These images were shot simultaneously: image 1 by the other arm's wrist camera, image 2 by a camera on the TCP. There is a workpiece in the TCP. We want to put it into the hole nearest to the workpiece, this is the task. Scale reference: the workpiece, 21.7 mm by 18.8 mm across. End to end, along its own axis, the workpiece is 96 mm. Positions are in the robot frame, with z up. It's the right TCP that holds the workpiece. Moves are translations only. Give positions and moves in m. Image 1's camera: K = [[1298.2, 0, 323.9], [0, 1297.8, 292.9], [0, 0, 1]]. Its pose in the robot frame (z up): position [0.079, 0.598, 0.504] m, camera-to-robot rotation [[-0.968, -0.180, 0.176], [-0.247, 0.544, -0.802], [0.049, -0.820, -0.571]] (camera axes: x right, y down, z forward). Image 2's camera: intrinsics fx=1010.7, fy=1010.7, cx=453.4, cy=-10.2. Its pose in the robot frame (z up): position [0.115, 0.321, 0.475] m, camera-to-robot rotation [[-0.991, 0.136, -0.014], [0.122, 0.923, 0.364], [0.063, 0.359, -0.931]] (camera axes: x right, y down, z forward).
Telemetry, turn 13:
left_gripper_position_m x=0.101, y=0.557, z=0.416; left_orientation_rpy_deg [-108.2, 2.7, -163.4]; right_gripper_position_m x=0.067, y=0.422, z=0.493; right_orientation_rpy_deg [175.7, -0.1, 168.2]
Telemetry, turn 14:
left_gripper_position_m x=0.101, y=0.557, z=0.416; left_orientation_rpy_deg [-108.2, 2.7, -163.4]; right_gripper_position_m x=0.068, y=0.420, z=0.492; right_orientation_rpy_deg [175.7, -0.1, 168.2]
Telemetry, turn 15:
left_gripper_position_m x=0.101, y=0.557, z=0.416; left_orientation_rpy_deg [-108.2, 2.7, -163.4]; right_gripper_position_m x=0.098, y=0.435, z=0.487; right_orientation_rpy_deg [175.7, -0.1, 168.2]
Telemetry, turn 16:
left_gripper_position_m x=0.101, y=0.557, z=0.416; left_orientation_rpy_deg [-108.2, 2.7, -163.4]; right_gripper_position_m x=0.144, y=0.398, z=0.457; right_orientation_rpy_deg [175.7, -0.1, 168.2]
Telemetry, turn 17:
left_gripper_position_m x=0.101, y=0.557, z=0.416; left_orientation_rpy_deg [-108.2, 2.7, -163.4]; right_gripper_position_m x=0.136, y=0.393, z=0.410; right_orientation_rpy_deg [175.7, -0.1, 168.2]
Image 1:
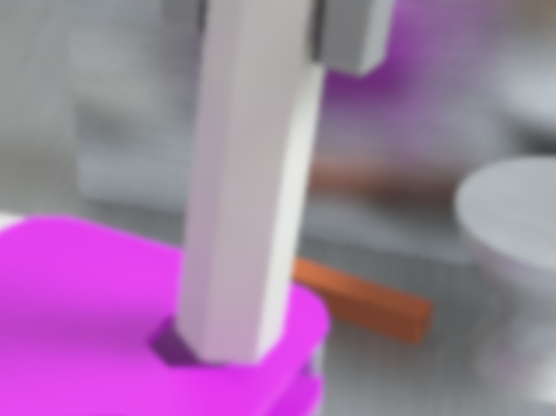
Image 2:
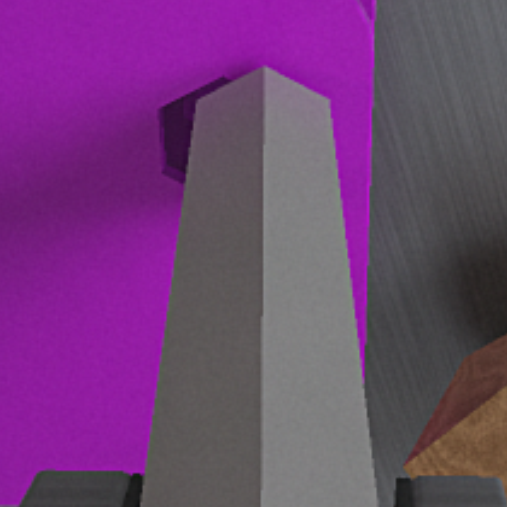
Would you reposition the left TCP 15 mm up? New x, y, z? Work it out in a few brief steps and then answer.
Now at x=0.101, y=0.557, z=0.416
Move by x=0.000, y=0.000, z=0.015
x: 0.101 + 0.000 = 0.101
y: 0.557 + 0.000 = 0.557
z: 0.416 + 0.015 = 0.431
Answer: x=0.101, y=0.557, z=0.431
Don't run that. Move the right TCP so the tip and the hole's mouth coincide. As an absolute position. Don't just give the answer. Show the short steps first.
Now at x=0.136, y=0.393, z=0.410
Move by x=0.006, y=0.002, z=-0.001
x: 0.136 + 0.006 = 0.142
y: 0.393 + 0.002 = 0.395
z: 0.410 - 0.001 = 0.409
Answer: x=0.142, y=0.395, z=0.409
